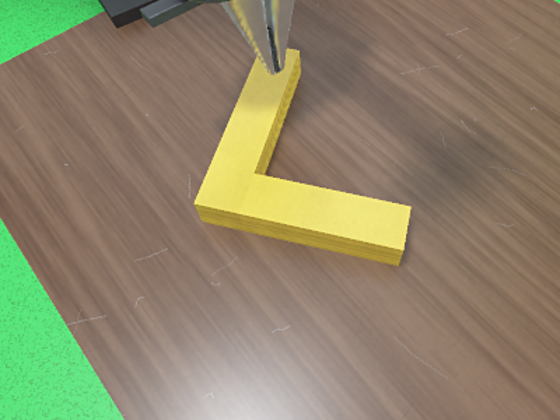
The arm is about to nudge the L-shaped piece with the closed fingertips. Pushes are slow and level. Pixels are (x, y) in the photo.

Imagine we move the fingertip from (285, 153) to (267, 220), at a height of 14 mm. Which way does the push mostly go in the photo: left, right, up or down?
down

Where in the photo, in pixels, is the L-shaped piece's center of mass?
(282, 165)

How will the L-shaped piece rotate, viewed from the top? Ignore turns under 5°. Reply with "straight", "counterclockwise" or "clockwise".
straight
